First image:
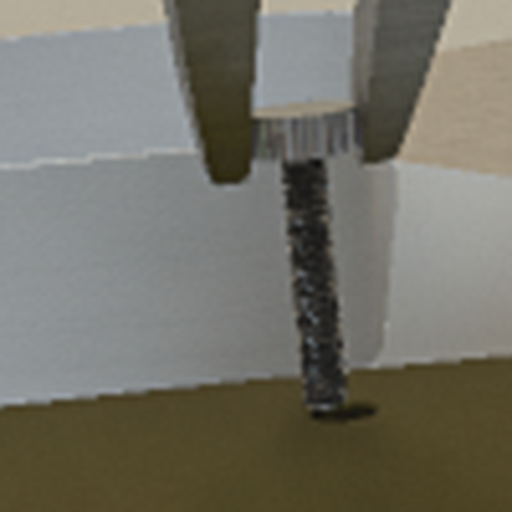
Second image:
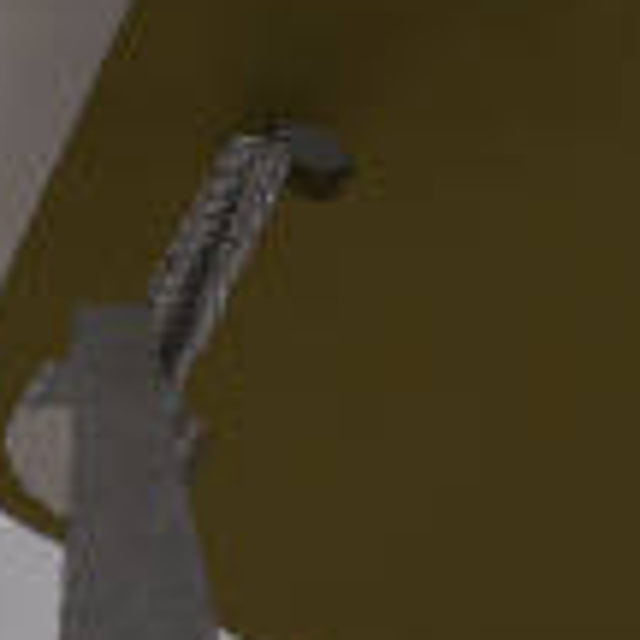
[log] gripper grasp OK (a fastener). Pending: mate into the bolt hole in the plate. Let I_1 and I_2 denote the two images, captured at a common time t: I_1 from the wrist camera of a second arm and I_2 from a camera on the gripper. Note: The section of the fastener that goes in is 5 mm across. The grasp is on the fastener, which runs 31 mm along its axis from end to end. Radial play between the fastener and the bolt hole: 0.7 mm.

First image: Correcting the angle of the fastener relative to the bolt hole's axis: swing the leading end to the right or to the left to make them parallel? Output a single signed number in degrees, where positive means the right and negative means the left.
0

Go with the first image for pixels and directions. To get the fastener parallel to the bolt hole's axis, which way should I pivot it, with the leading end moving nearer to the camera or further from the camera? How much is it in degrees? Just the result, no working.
further, 1°

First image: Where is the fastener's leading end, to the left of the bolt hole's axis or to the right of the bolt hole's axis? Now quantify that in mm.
left, 1.8 mm

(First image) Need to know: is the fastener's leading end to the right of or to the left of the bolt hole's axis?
left

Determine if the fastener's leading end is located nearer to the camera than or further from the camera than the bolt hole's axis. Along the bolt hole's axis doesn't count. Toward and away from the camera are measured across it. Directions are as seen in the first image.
further
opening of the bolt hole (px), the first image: (343, 411)
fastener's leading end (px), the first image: (325, 403)
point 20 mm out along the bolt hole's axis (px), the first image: (327, 220)
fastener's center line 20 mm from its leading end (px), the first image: (307, 213)
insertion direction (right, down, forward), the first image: [0.04, 0.93, 0.38]
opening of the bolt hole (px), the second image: (305, 162)
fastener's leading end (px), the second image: (258, 158)
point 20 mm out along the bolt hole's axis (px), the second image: (215, 360)
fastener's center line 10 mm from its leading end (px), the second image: (210, 251)
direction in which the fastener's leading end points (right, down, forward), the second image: [0.42, -0.65, 0.63]
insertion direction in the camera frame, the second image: [0.40, -0.66, 0.64]
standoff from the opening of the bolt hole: 0.2 mm
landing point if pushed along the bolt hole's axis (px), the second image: (259, 157)
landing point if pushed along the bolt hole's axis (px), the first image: (325, 404)

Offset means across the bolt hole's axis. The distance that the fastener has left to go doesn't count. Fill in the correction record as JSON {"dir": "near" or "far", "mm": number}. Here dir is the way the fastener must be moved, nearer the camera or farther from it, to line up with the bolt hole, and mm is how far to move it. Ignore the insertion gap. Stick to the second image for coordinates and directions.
{"dir": "near", "mm": 1.5}

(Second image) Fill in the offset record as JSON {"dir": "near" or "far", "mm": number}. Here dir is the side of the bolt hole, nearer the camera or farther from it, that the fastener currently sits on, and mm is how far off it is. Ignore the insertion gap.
{"dir": "far", "mm": 1.5}

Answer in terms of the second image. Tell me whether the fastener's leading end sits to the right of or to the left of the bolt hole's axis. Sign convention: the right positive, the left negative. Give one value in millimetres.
-3.2

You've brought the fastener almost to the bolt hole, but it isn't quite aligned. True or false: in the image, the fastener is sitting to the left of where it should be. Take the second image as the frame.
True
